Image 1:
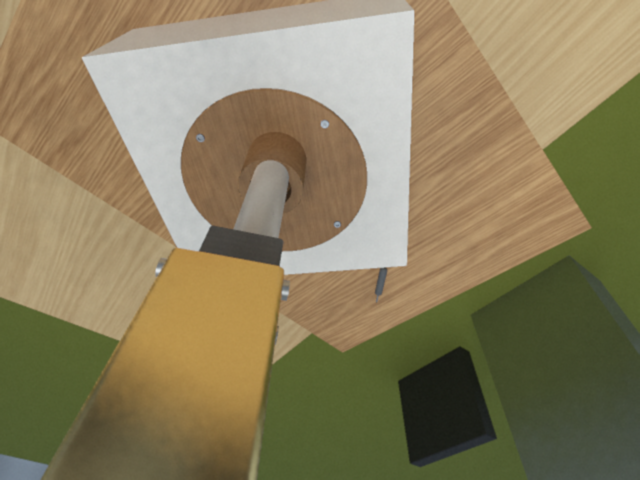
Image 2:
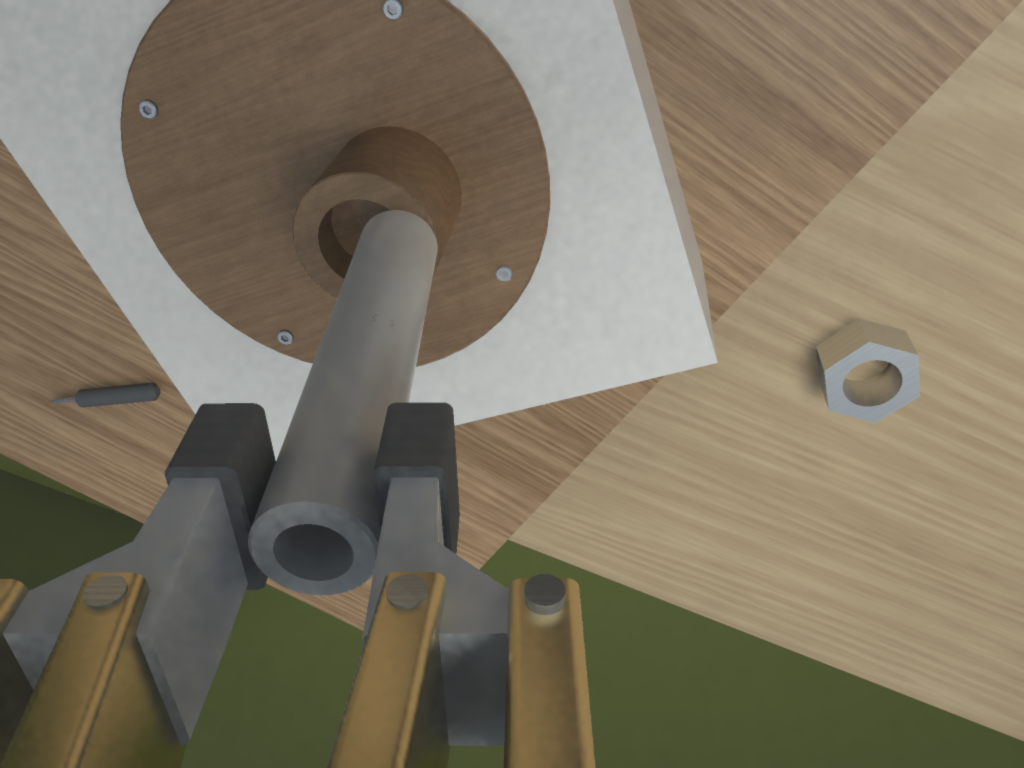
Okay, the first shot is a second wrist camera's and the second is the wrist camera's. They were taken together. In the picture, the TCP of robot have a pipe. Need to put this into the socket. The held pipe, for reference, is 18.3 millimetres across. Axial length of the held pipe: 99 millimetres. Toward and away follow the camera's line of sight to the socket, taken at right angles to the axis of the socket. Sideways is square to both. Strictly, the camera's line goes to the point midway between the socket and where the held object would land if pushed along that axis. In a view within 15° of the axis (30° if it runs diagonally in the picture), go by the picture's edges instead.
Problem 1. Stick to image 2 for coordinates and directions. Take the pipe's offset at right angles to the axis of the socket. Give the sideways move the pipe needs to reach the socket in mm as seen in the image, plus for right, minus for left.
-7.1 mm

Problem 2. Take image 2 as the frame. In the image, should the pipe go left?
Yes

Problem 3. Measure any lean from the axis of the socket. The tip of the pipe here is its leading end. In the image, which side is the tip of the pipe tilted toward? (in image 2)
Left

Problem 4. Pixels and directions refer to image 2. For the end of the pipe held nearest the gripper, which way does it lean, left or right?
right

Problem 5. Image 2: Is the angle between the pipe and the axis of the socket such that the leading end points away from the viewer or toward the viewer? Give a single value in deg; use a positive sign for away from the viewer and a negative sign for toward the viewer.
3.6

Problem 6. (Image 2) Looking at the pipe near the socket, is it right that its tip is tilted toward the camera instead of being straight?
No

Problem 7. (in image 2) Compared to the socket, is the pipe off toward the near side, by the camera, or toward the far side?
Toward the near side, 4.9 mm.

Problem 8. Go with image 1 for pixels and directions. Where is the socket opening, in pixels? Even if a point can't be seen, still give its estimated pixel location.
[270, 189]

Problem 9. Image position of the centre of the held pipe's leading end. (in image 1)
[271, 176]

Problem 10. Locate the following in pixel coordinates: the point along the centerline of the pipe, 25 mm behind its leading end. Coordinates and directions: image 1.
[265, 199]

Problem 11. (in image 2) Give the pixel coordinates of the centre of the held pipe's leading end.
[398, 246]

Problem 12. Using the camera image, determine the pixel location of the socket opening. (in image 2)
[365, 244]

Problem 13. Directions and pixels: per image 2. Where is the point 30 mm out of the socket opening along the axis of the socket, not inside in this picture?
[328, 306]

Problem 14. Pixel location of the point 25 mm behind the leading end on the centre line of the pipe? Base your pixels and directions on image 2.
[384, 296]

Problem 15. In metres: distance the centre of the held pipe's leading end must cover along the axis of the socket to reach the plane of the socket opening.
0.0011 m

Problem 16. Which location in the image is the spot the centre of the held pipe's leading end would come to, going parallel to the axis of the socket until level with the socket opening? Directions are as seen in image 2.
[399, 244]

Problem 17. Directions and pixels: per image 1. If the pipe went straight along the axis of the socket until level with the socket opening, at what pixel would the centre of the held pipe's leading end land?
[271, 175]

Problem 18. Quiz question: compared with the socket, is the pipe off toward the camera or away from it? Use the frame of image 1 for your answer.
Toward it

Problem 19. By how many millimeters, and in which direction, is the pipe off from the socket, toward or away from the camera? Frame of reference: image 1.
8.5 mm toward the camera
